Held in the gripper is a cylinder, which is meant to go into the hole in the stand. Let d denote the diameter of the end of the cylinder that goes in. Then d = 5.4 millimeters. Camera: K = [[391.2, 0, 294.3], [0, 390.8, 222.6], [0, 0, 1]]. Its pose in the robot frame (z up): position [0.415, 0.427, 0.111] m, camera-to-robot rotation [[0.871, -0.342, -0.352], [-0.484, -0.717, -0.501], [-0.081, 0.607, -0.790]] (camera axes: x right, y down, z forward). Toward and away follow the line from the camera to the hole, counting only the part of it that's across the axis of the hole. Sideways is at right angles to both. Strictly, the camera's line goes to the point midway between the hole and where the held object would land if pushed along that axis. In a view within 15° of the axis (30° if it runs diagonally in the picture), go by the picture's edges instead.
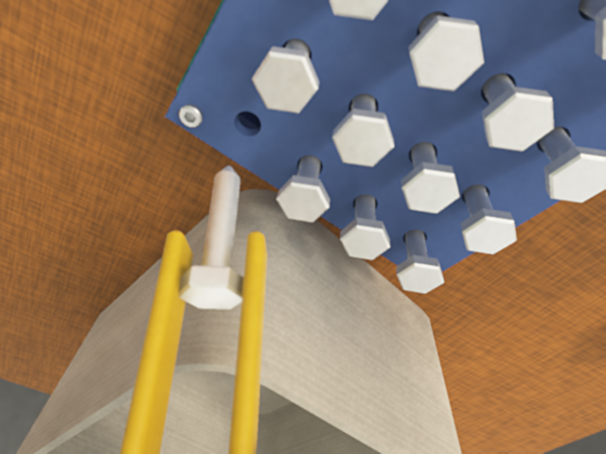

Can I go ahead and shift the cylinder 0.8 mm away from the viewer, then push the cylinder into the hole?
Not yet. That move goes the wrong way. Swing the cylinder's rear end 13° to the left and 11° toward the viewer, pivoting on its tip. Shift the cylinder 0.8 mm toward the viewer. Then push it straight in.
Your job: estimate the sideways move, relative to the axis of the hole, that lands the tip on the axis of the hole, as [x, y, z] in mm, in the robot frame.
[0.5, 0.8, 0.1]
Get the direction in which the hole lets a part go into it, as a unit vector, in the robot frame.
[0.08, 0.04, -1.00]
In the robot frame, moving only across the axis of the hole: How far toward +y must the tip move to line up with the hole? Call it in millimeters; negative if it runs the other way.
+0.8
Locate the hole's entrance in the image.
[247, 124]
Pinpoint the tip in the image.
[229, 167]
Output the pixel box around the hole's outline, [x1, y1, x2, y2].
[234, 111, 261, 136]
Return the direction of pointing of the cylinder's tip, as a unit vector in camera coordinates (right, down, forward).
[0.01, -0.84, 0.54]
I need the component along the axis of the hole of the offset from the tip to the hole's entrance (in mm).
18.3 mm
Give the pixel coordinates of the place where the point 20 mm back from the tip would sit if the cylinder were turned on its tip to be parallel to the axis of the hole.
[200, 229]
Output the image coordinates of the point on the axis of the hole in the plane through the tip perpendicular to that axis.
[228, 164]
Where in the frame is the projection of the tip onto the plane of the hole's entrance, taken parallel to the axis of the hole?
[247, 127]
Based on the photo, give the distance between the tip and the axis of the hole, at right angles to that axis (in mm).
0.9 mm
